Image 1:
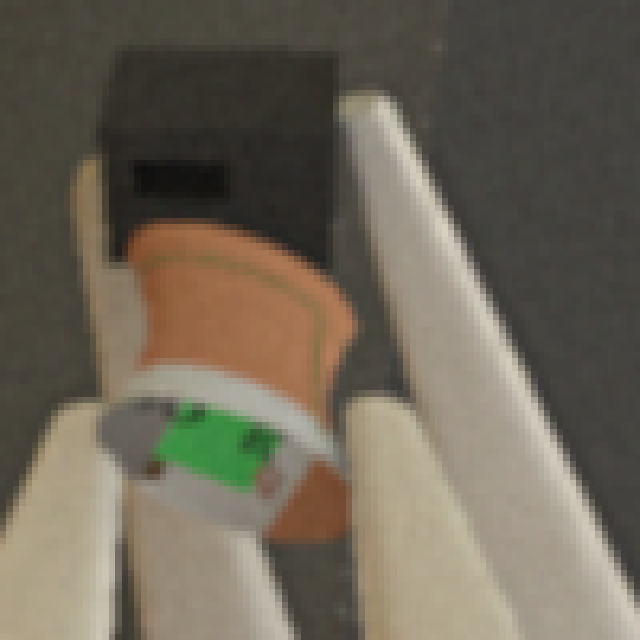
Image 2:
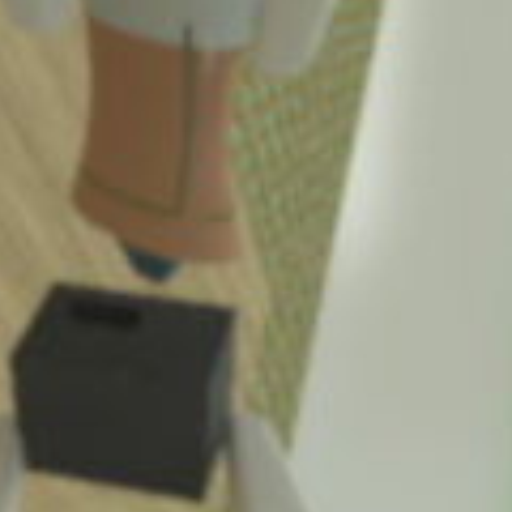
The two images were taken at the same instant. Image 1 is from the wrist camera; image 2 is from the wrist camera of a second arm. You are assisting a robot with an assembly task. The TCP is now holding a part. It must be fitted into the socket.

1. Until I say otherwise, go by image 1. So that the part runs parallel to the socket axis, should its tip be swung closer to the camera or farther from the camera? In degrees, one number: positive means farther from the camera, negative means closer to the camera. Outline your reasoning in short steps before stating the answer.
If it were straight, the part would be seen about 32° from end-on
It's seen about 30° from end-on
Its tail end leans 32 - 30 = 2° closer to the camera, so its tip points farther from the camera
Answer: -2

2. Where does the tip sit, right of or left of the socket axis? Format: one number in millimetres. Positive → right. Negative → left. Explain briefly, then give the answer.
Tip at (245, 254), socket at (180, 181)
Gap along the axis ≈ 9.0 mm
Pushed straight in, it lands at (250, 209)
Its miss has a component of 72.9 px right
Scale that way ≈ 9.46 px/mm
Offset = 72.9 / 9.46 = 7.7 mm
Answer: 7.7

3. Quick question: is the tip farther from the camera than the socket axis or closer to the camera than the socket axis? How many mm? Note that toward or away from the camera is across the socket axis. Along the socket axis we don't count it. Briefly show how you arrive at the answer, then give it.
Image 1: tip at (245, 254), socket at (180, 181)
Image 2: tip at (151, 276), socket at (101, 314)
Let g be the gap along the axis, d the offset away from image 1's camera, and s the offset to the right in image 1
s ≈ 7.7 mm
In image 1 it looks 6.0 mm out along the axis: 0.5 g + 0.86 d - 0.04 s = 6.0
In image 2 it looks 4.2 mm out along the axis: 0.82 g - 0.52 d - 0.26 s = 4.2
Solving: g = 8.9 mm, d = 2.1 mm
Answer: 2.1 mm farther

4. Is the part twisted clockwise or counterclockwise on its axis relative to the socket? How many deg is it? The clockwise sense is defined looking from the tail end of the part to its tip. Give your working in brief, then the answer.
Across its tip, its midline runs from (226, 245) to (264, 262)
Matched to the socket, that would run from (224, 254) to (266, 254)
So it's rolled about 27° clockwise
Answer: 27° clockwise

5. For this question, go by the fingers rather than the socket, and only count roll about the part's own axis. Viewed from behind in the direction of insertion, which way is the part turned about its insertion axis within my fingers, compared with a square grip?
Clockwise

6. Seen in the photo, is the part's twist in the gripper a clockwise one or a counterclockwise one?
It's a clockwise twist.
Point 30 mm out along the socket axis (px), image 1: (151, 345)
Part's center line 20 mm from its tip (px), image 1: (237, 363)
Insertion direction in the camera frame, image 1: [0.06, -0.63, 0.78]
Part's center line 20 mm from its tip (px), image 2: (157, 112)
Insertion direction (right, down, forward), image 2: [0.02, 0.75, 0.66]
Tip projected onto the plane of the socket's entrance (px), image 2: (151, 337)

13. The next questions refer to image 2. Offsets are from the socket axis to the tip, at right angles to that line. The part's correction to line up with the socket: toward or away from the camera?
Away
